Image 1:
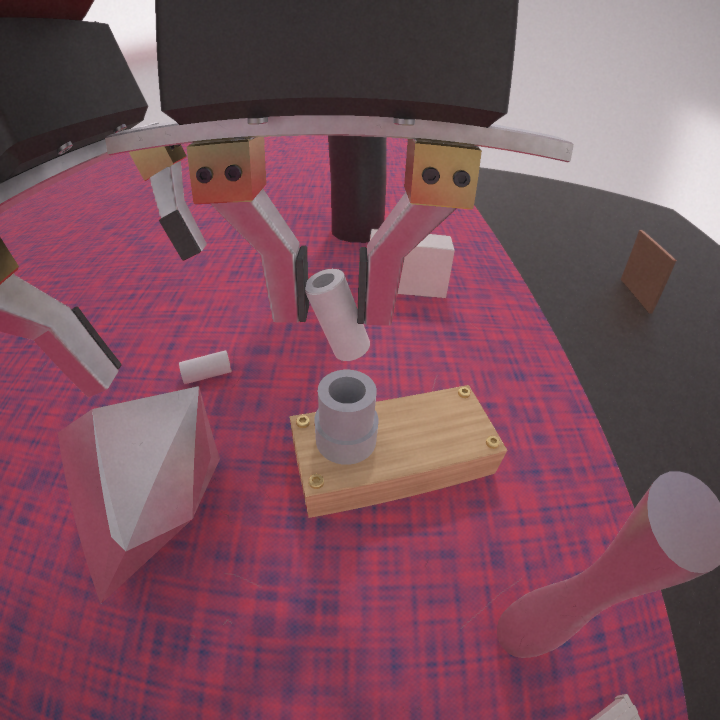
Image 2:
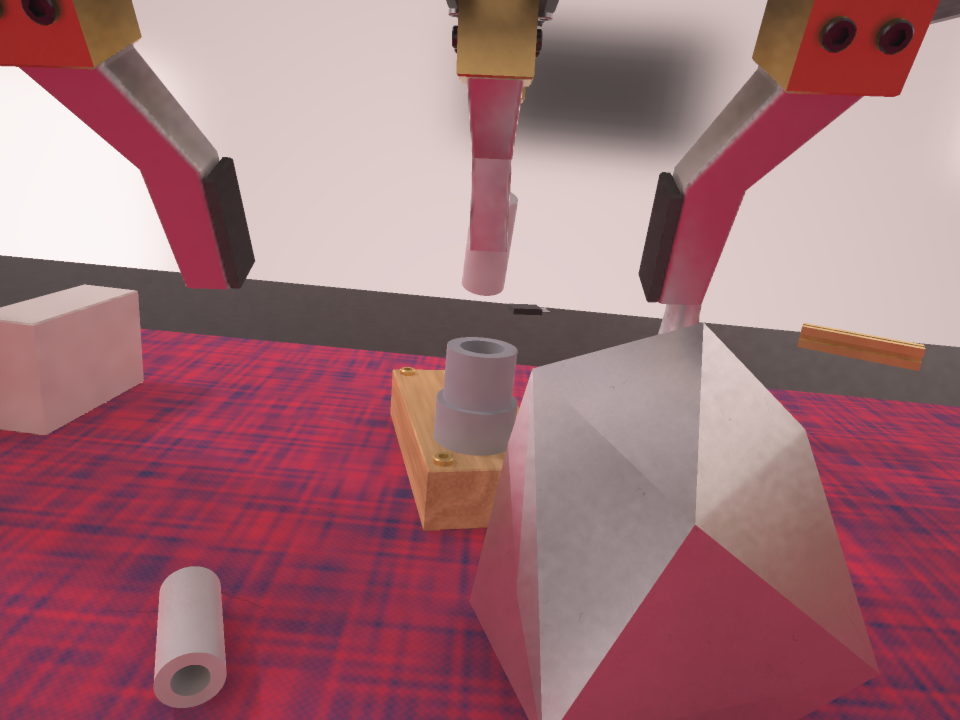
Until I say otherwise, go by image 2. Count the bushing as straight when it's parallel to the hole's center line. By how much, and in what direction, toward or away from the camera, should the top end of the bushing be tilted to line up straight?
19° away from the camera
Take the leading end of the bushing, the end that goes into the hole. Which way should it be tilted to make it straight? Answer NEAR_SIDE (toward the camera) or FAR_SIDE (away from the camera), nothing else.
NEAR_SIDE
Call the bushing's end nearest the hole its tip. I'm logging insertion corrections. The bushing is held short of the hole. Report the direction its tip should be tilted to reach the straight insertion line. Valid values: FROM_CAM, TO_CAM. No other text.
TO_CAM
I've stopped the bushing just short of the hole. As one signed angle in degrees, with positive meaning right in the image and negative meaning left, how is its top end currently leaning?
2°
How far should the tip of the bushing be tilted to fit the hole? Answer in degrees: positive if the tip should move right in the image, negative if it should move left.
+2°
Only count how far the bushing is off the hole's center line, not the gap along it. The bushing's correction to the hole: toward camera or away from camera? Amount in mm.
Toward camera, 1.3 mm.
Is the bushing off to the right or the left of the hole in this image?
The left
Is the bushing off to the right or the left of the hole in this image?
The left
